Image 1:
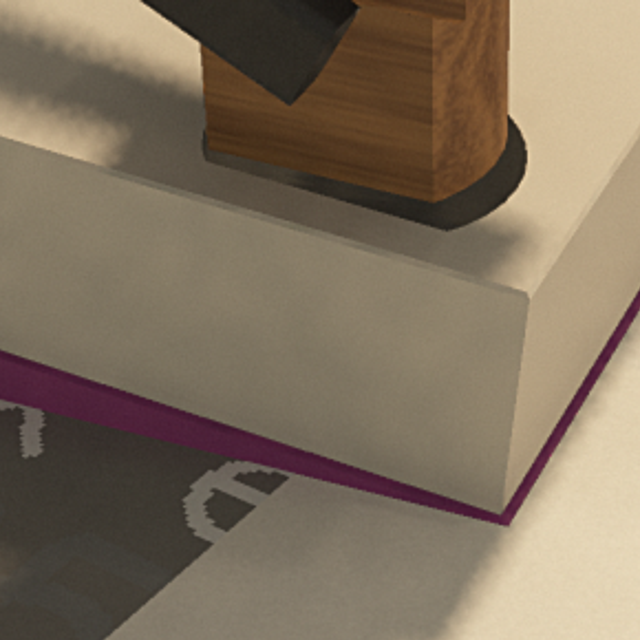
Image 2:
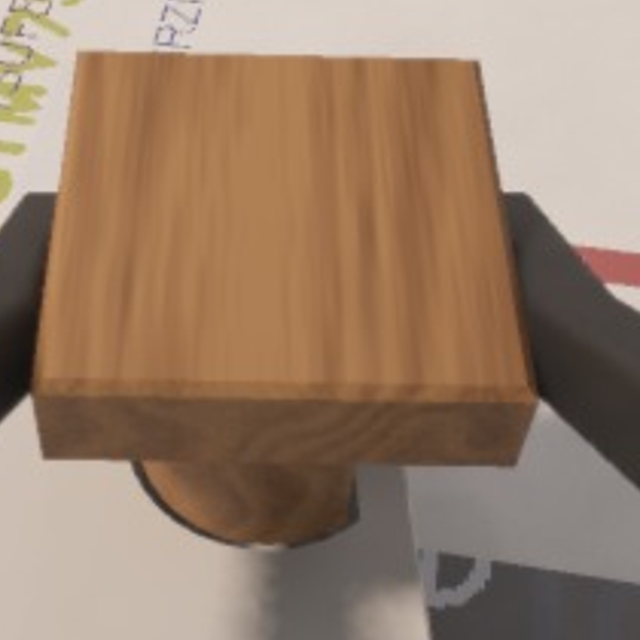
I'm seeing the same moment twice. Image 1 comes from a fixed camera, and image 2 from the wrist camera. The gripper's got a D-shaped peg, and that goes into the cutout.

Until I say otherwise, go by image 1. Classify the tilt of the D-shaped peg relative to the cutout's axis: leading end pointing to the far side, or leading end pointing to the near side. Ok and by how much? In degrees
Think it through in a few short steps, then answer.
If it were straight, the D-shaped peg would be seen about 57° from end-on
It's seen about 58° from end-on
Its tail end leans 58 - 57 = 1° to the far side, so its leading end points to the near side
Answer: Near side, 1 deg
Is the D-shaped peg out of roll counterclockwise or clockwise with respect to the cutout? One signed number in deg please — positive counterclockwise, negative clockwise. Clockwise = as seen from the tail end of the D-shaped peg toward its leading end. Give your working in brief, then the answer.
Across its leading end, its midline runs from (226, 102) to (494, 163)
Matched to the cutout, that would run from (223, 104) to (496, 160)
So it's rolled about 2° clockwise
Answer: -2
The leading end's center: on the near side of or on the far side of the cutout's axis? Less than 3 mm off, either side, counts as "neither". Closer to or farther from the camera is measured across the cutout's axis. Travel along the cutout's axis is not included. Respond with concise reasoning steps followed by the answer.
Image 1: leading end at (356, 131), cutout at (364, 146)
Image 2: leading end at (266, 425), cutout at (265, 426)
Let g be the gap along the axis, d the offset away from image 1's camera, and s the offset to the right in image 1
s ≈ -0.8 mm
In image 1 it looks 1.3 mm out along the axis: 0.84 g + 0.54 d = 1.3
In image 2 it looks 0.1 mm across the axis (right is positive): -0.91 d - 0.42 s = 0.1
Solving: g = 1.4 mm, d = 0.3 mm
Answer: neither
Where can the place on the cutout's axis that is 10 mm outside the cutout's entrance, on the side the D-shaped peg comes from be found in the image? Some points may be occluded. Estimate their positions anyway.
(370, 57)
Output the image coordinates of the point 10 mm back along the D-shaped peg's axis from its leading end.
(354, 42)
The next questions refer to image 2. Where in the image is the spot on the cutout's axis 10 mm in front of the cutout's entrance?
(266, 371)
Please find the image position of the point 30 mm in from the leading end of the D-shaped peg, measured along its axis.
(278, 260)
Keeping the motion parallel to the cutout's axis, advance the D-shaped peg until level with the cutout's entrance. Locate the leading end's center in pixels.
(266, 432)
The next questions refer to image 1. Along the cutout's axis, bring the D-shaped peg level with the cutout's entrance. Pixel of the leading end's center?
(356, 144)
